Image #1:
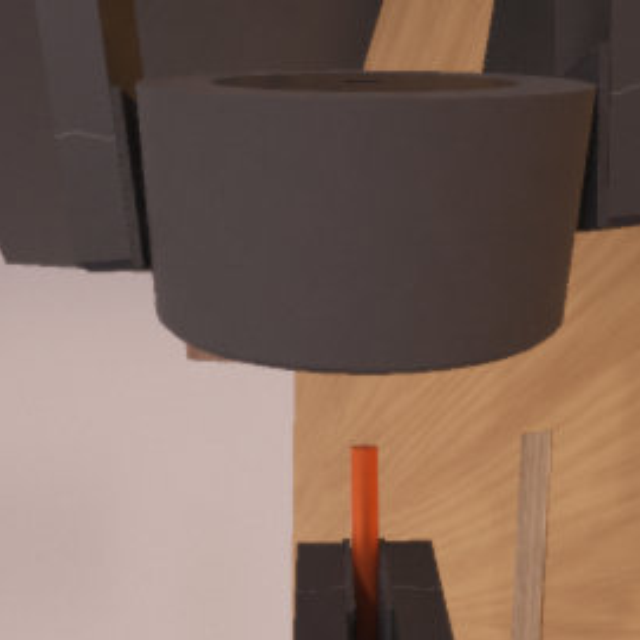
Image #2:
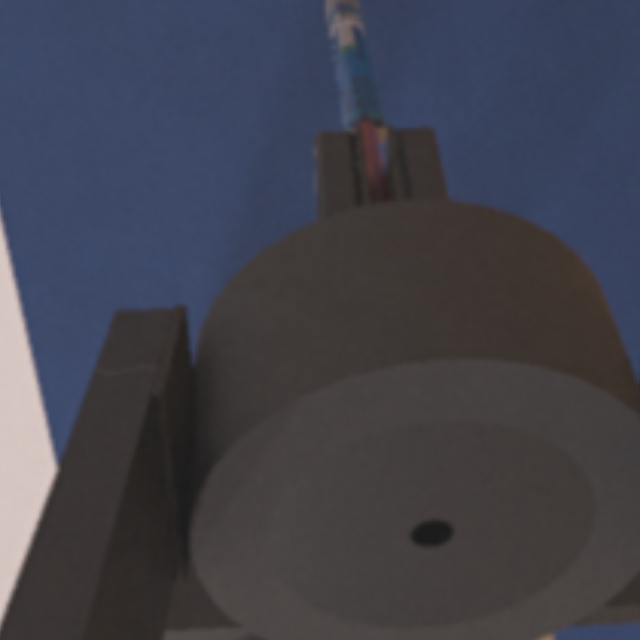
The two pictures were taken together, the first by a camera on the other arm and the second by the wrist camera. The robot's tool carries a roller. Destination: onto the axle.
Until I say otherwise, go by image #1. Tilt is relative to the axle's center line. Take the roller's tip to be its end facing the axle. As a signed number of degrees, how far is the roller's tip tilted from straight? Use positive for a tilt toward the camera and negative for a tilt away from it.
-13°
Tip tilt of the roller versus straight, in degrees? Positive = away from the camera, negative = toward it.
+13°
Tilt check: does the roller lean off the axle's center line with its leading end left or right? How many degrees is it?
2° left
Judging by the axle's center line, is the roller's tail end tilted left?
no
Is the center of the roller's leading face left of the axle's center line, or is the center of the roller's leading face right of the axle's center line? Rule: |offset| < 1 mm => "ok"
ok
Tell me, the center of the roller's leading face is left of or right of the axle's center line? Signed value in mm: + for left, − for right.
0
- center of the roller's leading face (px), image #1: (358, 311)
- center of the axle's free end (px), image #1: (364, 447)
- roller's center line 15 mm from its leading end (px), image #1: (362, 156)
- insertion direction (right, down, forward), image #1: [0.02, 0.95, 0.31]
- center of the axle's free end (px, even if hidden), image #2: (395, 287)
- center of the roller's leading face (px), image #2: (403, 363)
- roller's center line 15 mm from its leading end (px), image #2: (422, 477)
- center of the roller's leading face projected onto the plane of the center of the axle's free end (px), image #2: (390, 295)
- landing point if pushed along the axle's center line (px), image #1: (359, 448)
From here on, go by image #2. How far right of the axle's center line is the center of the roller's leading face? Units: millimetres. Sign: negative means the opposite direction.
-1
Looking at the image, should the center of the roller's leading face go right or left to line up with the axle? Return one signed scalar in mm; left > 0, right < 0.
-1
